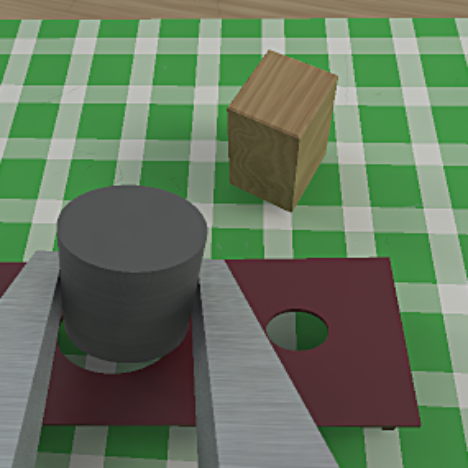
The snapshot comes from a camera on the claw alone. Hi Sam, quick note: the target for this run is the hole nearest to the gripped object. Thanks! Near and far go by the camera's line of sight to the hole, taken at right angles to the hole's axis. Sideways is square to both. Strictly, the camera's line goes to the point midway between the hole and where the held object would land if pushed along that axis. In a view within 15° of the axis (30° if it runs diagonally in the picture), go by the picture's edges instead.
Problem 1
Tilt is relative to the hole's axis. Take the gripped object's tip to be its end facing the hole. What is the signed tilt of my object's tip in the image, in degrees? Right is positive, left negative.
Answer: -11°

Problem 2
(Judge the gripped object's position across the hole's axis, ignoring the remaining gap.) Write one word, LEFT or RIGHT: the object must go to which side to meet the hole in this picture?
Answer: LEFT

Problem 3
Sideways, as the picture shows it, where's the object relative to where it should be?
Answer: Too far right

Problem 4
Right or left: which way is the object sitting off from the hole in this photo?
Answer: right
